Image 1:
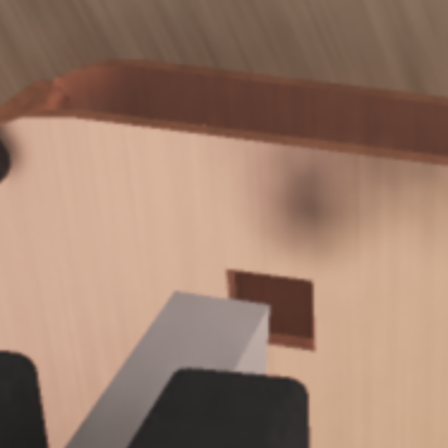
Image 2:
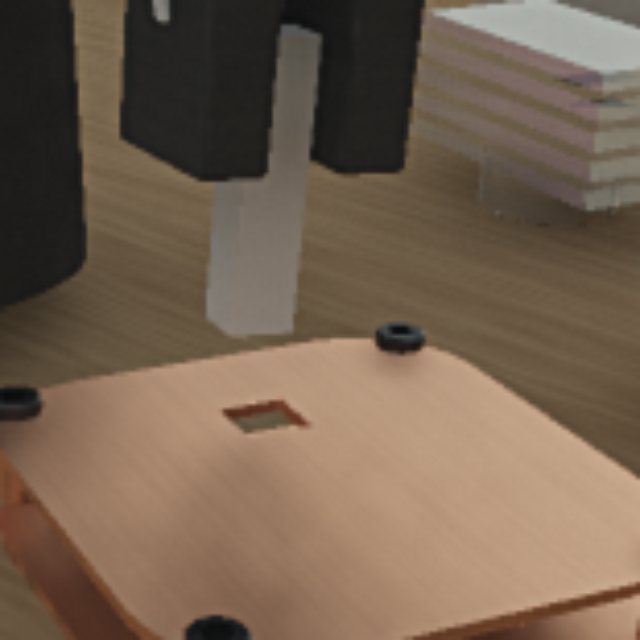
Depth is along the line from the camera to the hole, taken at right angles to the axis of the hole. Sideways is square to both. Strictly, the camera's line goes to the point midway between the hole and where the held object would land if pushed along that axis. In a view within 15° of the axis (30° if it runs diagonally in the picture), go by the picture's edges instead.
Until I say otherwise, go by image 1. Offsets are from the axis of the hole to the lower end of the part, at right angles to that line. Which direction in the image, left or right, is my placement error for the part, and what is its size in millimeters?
Left, 2.7 mm
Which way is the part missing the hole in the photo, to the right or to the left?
It's missing it to the left.
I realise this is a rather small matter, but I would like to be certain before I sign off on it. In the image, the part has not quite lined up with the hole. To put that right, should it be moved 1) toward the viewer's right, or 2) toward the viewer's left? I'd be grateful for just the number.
1
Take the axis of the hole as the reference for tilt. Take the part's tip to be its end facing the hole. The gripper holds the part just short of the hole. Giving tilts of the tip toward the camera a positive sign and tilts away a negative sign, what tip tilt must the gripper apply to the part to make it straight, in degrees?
+4.9°
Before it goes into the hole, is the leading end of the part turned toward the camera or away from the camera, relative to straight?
away
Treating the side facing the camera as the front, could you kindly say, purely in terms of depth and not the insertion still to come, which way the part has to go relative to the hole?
Toward the back
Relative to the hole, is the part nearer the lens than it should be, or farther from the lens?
Nearer
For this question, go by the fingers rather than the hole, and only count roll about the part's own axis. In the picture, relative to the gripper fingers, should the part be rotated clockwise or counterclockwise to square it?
It should be rotated counterclockwise.
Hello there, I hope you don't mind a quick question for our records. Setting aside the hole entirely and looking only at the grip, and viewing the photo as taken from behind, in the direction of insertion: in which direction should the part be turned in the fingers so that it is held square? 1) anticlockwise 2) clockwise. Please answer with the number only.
1
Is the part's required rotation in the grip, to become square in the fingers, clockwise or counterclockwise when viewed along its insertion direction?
Counterclockwise
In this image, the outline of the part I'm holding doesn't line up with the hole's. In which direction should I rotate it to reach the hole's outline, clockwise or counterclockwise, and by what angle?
Counterclockwise, 4.3°.
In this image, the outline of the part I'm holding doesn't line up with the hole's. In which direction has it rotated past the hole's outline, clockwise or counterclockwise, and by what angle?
Clockwise, 4.3°.
